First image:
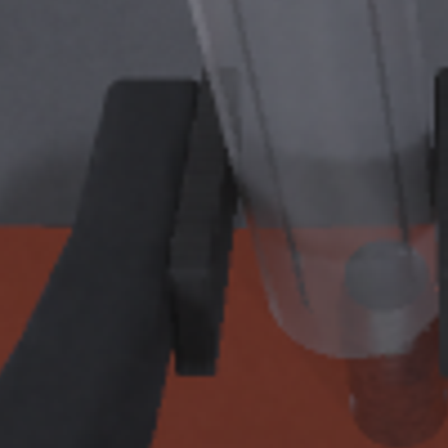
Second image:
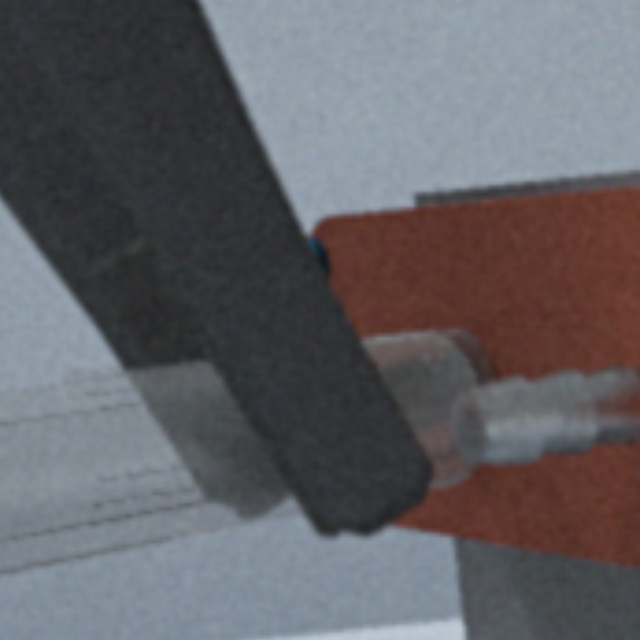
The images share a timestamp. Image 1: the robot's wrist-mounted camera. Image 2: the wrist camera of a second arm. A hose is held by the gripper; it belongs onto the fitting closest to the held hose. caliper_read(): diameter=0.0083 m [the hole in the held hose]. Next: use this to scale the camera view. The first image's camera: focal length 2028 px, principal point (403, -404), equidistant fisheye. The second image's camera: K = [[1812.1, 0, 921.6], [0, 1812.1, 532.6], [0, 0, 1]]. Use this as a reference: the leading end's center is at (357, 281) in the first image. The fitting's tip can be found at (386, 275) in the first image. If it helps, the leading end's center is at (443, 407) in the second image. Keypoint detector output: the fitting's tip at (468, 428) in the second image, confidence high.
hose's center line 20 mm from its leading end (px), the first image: (326, 122)
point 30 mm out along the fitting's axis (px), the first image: (360, 34)
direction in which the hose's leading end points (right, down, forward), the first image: [0.08, 0.76, 0.64]
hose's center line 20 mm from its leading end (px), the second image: (217, 445)
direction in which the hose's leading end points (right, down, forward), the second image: [0.69, -0.20, 0.70]
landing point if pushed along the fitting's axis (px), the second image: (476, 403)
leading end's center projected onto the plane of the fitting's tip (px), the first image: (360, 302)
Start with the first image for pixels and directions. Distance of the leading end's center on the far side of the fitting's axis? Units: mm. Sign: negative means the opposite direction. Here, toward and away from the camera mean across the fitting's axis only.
-2
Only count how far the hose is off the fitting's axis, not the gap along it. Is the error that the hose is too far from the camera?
No
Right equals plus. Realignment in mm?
2 mm
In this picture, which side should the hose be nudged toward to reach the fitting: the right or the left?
It should be nudged toward the right.
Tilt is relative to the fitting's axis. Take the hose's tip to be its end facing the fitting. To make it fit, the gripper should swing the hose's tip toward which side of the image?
Left
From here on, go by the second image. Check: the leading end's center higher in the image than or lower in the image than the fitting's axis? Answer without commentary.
higher
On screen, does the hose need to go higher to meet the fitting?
No
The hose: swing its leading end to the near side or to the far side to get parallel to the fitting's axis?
near side
